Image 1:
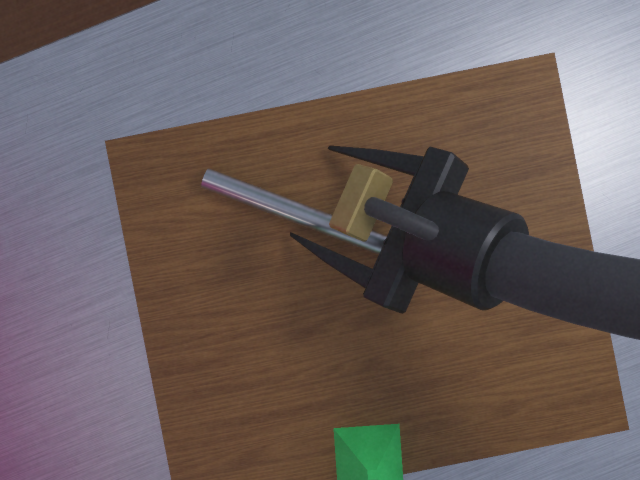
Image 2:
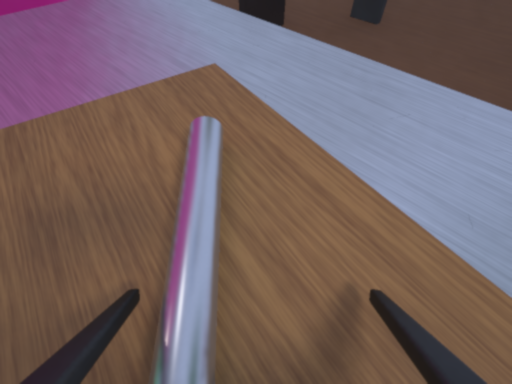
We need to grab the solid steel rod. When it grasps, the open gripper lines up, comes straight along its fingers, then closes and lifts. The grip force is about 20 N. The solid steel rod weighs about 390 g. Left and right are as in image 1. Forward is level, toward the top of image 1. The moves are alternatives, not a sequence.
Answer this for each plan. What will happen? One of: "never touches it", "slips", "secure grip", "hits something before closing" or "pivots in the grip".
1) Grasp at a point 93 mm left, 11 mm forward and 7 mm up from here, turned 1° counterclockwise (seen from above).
slips
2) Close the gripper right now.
secure grip
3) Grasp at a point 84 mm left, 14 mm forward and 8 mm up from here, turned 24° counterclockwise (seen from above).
slips
